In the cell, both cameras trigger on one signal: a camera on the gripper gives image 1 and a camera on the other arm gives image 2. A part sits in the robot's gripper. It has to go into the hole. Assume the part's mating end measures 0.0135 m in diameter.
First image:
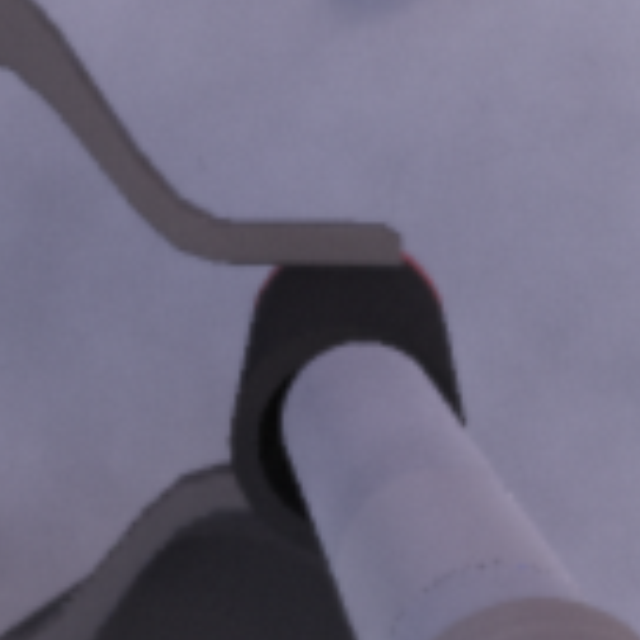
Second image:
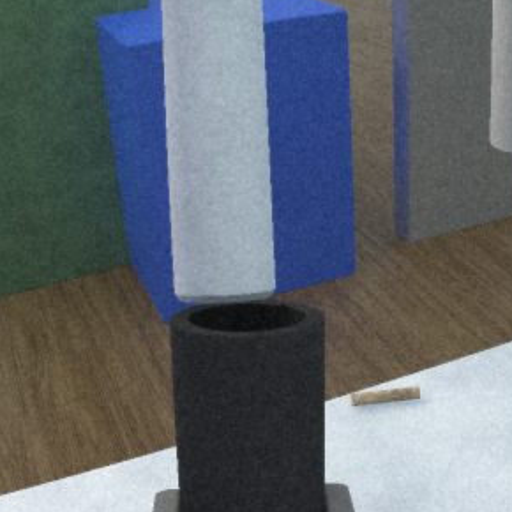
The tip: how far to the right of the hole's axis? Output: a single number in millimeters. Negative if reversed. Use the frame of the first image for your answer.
1.1
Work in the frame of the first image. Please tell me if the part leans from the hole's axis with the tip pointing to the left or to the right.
Left
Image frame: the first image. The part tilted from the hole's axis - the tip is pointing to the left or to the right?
Left
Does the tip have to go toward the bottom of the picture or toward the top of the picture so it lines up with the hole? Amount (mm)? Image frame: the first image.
2.8 mm down
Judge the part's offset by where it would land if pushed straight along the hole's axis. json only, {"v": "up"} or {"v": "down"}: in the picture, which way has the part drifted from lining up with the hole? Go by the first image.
{"v": "up"}
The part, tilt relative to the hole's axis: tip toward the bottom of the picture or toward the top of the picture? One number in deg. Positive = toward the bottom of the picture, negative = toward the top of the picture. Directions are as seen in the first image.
1
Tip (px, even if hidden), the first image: (360, 418)
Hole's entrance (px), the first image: (348, 443)
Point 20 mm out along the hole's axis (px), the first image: (348, 508)
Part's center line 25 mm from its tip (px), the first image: (399, 493)
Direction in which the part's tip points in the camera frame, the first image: [-0.23, -0.12, 0.97]
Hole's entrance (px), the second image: (246, 316)
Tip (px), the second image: (225, 297)
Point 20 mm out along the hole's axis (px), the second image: (243, 166)
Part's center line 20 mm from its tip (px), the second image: (218, 148)
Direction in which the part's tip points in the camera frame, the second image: [0.05, 0.99, 0.09]
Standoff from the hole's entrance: 2.5 mm
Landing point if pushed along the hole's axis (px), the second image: (226, 315)
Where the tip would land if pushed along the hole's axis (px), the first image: (360, 411)
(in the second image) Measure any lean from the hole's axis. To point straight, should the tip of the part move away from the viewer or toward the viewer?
away
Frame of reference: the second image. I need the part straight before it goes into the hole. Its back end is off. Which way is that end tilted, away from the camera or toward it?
Away from the camera.
